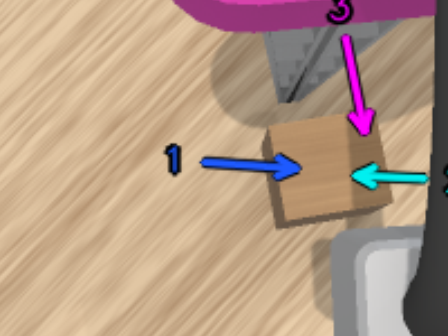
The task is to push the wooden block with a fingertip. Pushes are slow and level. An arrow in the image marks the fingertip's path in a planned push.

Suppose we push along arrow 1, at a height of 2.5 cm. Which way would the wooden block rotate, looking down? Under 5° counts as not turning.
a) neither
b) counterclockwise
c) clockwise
a
